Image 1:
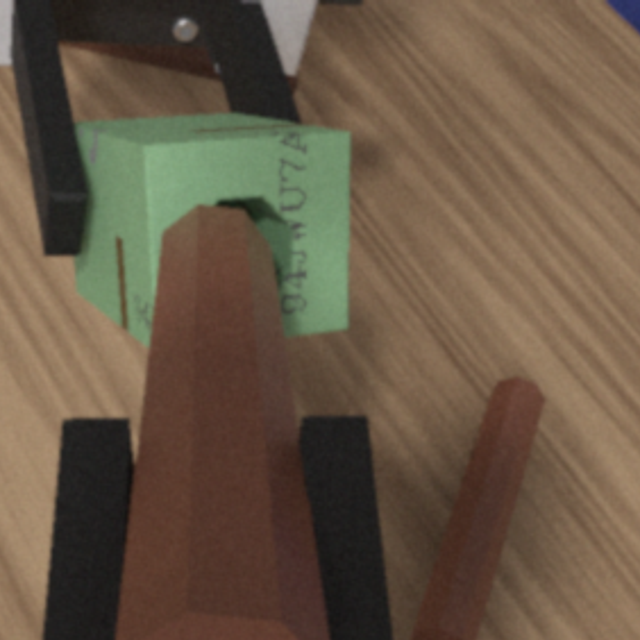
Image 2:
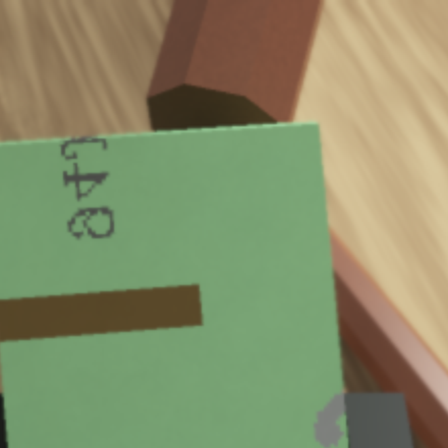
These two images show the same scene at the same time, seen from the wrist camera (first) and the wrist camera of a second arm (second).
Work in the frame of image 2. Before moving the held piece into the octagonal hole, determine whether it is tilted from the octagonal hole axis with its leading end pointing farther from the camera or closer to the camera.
Closer
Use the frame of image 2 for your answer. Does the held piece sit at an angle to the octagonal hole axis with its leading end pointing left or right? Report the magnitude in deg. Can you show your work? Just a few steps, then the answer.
Leading end at [216, 128]
10 mm back along its center line: [239, 42]
If it were straight, that would be at [207, 32]
The difference has a component of 31.9 px right
At about 9.61 px/mm, that's 31.9 / 9.61 = 3.3 mm
Its tail end leans asin(3.3 / 10) = 19° that way, so its leading end points left
Final answer: Left, 19°
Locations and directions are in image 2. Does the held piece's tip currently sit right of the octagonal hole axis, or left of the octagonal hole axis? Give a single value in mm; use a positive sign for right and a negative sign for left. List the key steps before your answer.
Leading end at [216, 128], octagonal hole at [161, 180]
Gap along the axis ≈ 4.8 mm
Pushed straight in, it lands at [220, 174]
Its miss has a component of 59.1 px right
Scale that way ≈ 9.65 px/mm
Offset = 59.1 / 9.65 = 6.1 mm
Final answer: 6.1
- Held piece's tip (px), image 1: [213, 260]
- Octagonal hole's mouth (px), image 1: [242, 254]
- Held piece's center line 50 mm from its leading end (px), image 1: [215, 427]
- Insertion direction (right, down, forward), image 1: [-0.37, -0.37, 0.85]
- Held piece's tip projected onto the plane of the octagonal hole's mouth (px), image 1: [201, 255]
